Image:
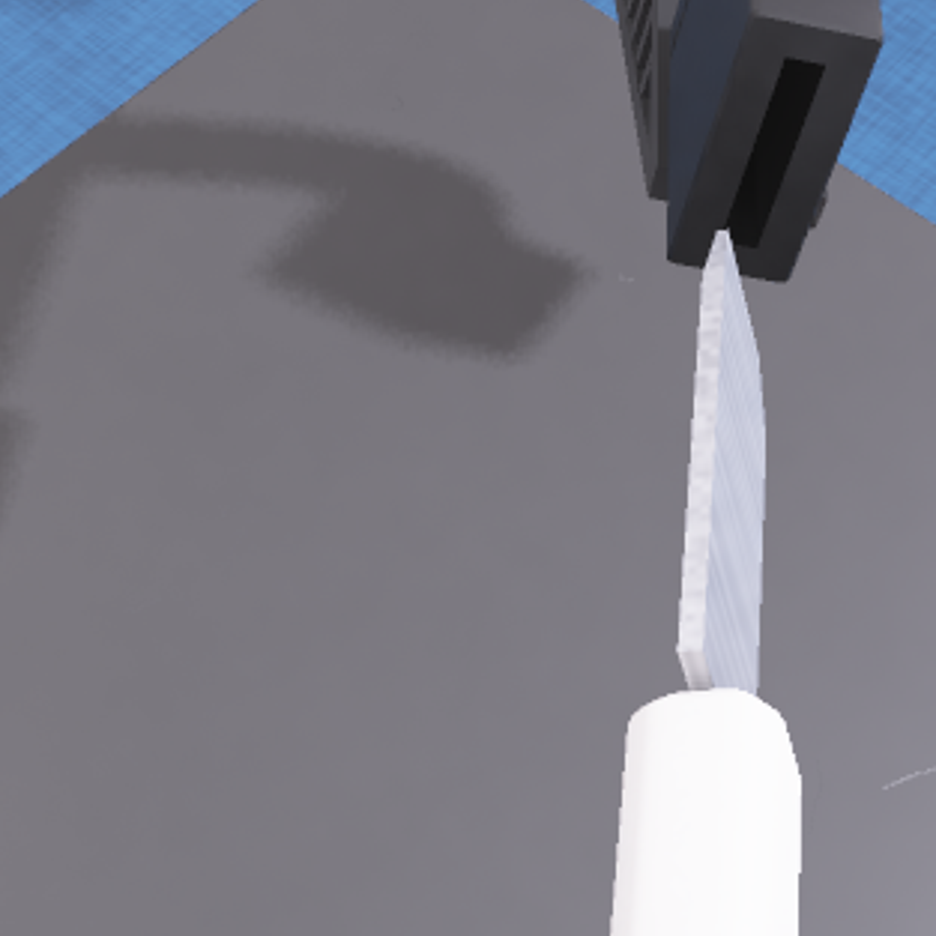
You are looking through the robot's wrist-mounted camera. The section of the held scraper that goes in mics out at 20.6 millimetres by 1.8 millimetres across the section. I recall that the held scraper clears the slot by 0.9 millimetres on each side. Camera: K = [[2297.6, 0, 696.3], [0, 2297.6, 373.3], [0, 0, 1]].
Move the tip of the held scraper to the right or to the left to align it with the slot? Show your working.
Tip at (738, 295), slot at (770, 156)
Gap along the axis ≈ 12.8 mm
Pushed straight in, it lands at (736, 196)
Its miss has a component of 34.7 px to the left
Scale that way ≈ 11.12 px/mm
Offset = 34.7 / 11.12 = 3.1 mm
Final answer: Right
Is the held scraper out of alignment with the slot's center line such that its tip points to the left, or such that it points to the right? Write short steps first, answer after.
Tip at (738, 295)
50 mm back along its center line: (714, 781)
If it were straight, that would be at (747, 785)
The difference has a component of 32.7 px to the left
At about 13.89 px/mm, that's 32.7 / 13.89 = 2.4 mm
Its rear end leans asin(2.4 / 50) = 3° that way, so its tip points to the right
Final answer: Right
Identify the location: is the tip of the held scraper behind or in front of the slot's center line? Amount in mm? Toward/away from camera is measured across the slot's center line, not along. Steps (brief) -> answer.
Tip at (738, 295), slot at (770, 156)
Gap along the axis ≈ 12.8 mm
Pushed straight in, it lands at (736, 196)
Its miss has a component of 38.7 px away from the viewer
Scale that way ≈ 8.3 px/mm
Offset = 38.7 / 8.3 = 4.7 mm
Final answer: Behind, 4.7 mm
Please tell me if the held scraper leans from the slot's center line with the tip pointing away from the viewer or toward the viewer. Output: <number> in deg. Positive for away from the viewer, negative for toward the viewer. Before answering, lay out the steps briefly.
If it were straight, the held scraper would be seen about 45° from end-on
It's seen about 44° from end-on
Its rear end leans 45 - 44 = 1° toward the viewer, so its tip points away from the viewer
Final answer: 1
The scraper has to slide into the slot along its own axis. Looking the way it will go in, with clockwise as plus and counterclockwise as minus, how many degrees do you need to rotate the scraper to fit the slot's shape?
+25°
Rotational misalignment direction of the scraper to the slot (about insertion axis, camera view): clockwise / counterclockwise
counterclockwise
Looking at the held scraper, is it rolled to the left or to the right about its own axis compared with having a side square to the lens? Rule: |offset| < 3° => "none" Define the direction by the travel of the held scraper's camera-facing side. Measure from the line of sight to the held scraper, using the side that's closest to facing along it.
Left
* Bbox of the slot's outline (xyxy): [718, 57, 826, 248]
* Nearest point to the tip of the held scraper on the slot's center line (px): (773, 256)
